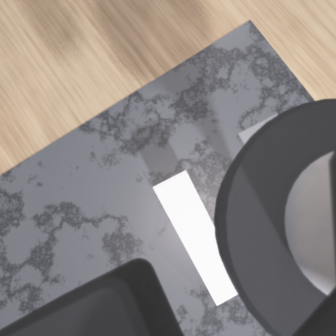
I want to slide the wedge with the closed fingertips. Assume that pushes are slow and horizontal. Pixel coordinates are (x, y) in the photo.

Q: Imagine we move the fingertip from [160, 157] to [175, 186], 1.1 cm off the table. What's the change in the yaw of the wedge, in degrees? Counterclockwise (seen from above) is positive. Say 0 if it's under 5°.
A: 0

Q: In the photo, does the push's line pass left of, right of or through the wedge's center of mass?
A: Through it

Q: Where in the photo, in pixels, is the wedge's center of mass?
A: [193, 223]
